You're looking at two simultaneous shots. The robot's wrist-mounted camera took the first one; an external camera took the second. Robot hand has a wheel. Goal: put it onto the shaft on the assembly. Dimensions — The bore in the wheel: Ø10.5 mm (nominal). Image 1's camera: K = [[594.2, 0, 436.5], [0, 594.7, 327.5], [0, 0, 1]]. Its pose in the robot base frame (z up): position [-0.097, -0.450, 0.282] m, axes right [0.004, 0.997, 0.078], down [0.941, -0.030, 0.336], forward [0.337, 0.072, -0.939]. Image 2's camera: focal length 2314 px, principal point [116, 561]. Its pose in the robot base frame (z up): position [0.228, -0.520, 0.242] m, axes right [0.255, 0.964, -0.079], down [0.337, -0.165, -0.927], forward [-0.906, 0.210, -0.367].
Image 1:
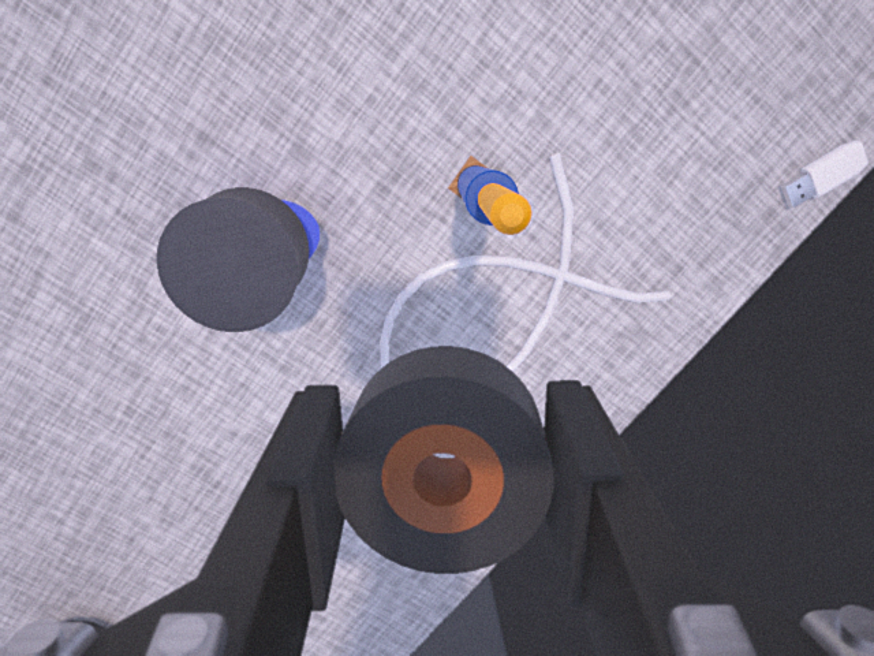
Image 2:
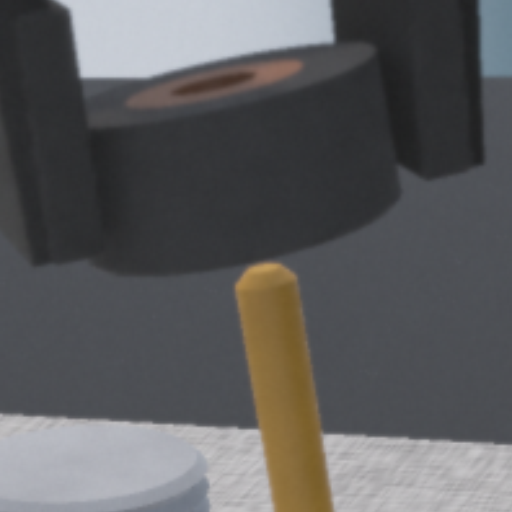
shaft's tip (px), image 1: [512, 215]
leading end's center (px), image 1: [445, 435]
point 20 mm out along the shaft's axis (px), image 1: [524, 225]
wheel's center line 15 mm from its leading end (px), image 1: [443, 472]
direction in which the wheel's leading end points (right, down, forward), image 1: [0.05, -0.27, 0.96]
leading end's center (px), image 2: [243, 229]
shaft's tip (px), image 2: [263, 268]
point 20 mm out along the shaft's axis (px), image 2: [240, 128]
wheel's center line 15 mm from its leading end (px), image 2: [218, 107]
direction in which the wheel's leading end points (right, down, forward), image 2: [0.22, 0.92, 0.33]
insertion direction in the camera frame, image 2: [0.18, 0.93, 0.32]
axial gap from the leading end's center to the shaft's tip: 15.1 mm
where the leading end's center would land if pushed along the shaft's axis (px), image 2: [263, 349]
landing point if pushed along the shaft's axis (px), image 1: [445, 405]
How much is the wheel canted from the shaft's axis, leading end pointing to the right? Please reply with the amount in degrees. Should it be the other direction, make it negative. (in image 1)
2
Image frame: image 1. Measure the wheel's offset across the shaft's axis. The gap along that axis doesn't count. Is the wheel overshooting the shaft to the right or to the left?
left
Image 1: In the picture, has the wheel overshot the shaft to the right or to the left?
It has overshot to the left.
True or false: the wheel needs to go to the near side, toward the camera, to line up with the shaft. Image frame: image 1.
True
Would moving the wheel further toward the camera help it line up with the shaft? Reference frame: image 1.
Yes
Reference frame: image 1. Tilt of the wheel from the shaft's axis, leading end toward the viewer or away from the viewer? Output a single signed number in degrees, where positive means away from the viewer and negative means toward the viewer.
1
